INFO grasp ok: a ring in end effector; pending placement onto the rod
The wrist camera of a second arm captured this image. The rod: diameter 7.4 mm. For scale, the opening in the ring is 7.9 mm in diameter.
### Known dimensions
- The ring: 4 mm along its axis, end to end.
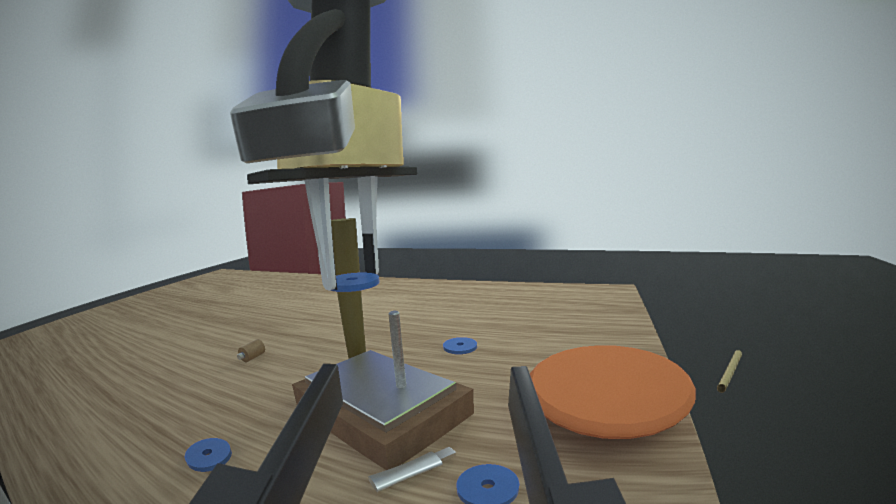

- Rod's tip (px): [393, 311]
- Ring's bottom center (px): [352, 284]
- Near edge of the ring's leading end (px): [352, 291]
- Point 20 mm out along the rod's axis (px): [391, 283]
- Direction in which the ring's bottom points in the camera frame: [0.05, 0.98, 0.18]
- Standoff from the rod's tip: 20.0 mm
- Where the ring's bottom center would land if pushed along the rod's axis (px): [355, 313]

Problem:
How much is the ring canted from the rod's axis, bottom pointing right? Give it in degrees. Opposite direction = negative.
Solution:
0.0
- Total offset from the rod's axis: 25.9 mm
